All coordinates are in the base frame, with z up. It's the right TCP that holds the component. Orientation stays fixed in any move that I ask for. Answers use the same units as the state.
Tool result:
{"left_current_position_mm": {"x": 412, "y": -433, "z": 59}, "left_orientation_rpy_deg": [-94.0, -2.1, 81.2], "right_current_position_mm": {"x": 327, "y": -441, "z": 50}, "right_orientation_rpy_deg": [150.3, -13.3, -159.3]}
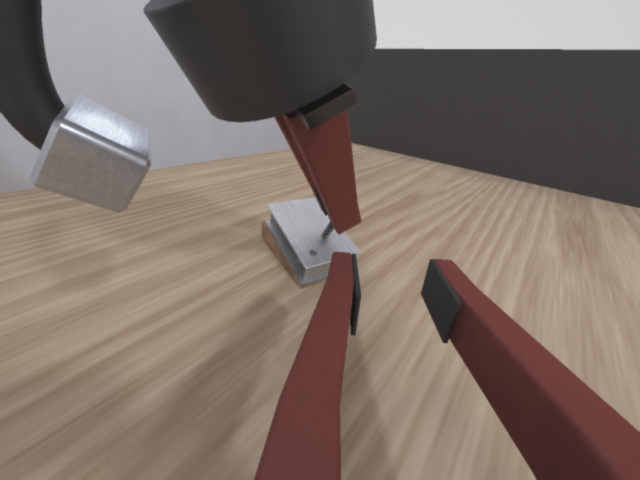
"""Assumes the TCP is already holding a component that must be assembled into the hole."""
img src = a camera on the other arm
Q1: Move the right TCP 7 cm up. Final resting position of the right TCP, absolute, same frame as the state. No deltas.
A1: {"x": 327, "y": -441, "z": 120}
